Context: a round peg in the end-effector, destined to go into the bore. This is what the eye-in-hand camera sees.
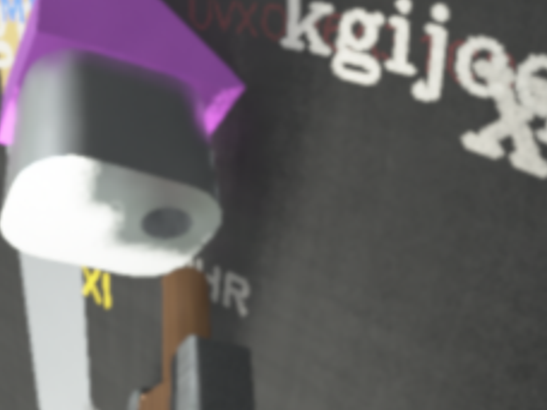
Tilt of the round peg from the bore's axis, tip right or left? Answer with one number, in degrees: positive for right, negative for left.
+2
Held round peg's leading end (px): [185, 273]
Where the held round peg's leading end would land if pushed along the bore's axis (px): [181, 231]
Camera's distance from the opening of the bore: 13.2 cm
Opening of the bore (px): [166, 223]
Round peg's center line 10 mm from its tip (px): [186, 315]
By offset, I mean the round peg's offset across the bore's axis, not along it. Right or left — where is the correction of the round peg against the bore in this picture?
Left
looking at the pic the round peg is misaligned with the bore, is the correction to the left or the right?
to the left
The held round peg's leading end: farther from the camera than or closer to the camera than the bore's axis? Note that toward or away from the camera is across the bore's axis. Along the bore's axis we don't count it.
Farther
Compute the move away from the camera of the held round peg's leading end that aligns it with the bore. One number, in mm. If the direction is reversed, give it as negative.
-3.2
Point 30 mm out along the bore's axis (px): [174, 348]
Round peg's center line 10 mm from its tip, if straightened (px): [188, 314]
